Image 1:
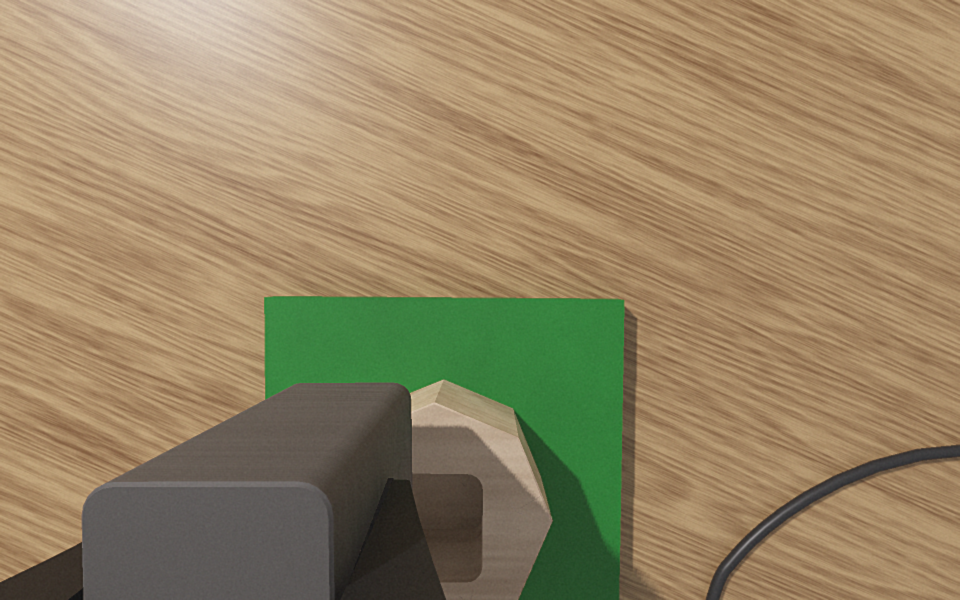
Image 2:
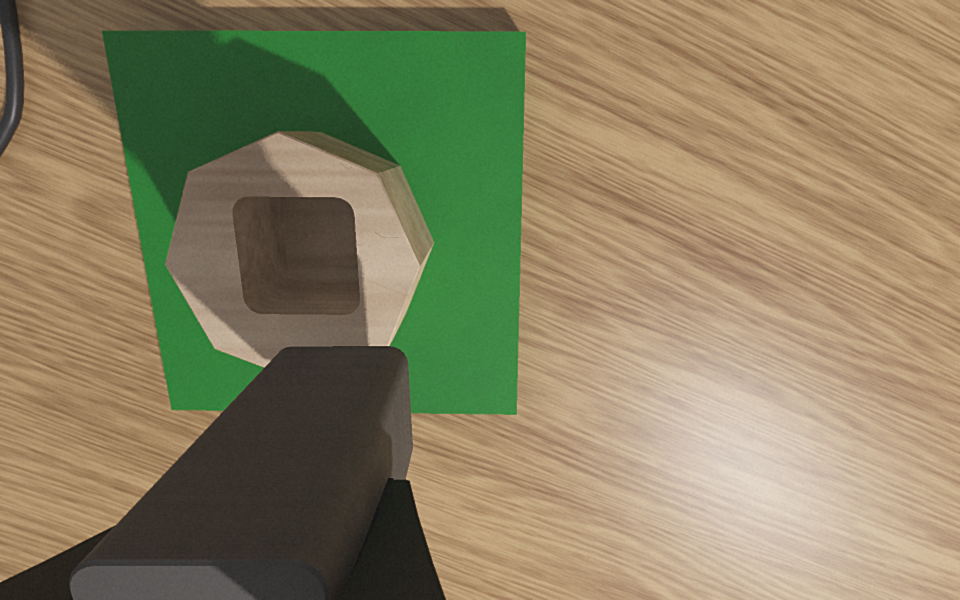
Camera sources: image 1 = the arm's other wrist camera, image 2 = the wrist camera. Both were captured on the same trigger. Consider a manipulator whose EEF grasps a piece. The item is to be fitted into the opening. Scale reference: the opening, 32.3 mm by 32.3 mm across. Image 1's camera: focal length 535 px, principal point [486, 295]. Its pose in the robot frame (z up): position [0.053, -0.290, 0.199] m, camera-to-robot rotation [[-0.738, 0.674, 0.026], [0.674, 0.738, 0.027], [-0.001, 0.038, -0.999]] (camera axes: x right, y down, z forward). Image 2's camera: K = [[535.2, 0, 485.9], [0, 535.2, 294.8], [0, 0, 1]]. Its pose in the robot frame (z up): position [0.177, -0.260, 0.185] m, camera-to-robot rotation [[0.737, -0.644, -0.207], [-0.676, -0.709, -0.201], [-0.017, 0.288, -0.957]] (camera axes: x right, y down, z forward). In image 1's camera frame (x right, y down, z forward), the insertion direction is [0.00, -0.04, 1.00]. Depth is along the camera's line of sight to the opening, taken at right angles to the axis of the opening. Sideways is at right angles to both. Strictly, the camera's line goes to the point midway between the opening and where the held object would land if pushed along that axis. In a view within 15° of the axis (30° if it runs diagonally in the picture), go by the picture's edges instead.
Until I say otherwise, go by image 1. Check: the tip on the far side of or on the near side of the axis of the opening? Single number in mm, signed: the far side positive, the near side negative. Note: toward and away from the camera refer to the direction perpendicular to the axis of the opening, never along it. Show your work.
Image 1: tip at [348, 445], opening at [427, 528]
Image 2: tip at [346, 405], opening at [297, 257]
Let g be the gap along the axis, d the offset away from image 1's camera, and s the offset to the right in image 1
s ≈ -28.3 mm
In image 1 it looks -14.1 mm out along the axis: 0.44 g + 0.88 d + 0.17 s = -14.1
In image 2 it looks 10.8 mm out along the axis: 0.4 g - 0.75 d + 0.53 s = 10.8
Solving: g = 23.1 mm, d = -22.1 mm
Answer: -22.1

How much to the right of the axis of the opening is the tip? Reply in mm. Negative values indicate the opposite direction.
-28.3

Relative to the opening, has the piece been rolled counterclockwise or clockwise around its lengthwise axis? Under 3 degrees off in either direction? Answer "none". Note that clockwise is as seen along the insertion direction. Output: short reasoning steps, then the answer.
Across its tip, its midline runs from [286, 446] to [410, 445]
Matched to the opening, that would run from [286, 445] to [410, 446]
So it's rolled about 1° counterclockwise
Answer: none

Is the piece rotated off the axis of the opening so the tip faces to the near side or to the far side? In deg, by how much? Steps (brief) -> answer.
If it were straight, the piece would be seen about 23° from end-on
It's seen about 22° from end-on
Its tail end leans 23 - 22 = 1° to the near side, so its tip points to the far side
Answer: far side, 1 degree

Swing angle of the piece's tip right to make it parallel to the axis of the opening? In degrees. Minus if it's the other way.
-1
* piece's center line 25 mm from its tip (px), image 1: [315, 484]
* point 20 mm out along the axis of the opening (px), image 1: [418, 565]
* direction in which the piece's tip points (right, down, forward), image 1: [0.01, -0.03, 1.00]
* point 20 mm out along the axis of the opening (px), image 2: [267, 276]
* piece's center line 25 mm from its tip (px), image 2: [314, 467]
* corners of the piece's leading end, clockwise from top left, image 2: [276, 347], [405, 347], [412, 459], [291, 459]
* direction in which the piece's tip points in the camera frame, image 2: [0.01, -0.30, 0.95]
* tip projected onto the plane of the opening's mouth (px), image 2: [367, 366]
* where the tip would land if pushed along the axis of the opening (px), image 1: [368, 420]

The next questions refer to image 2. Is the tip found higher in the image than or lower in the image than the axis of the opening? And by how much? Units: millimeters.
lower, 31.7 mm

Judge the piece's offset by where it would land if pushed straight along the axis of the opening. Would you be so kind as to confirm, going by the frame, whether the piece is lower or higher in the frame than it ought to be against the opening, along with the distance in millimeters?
Lower, 31.7 mm
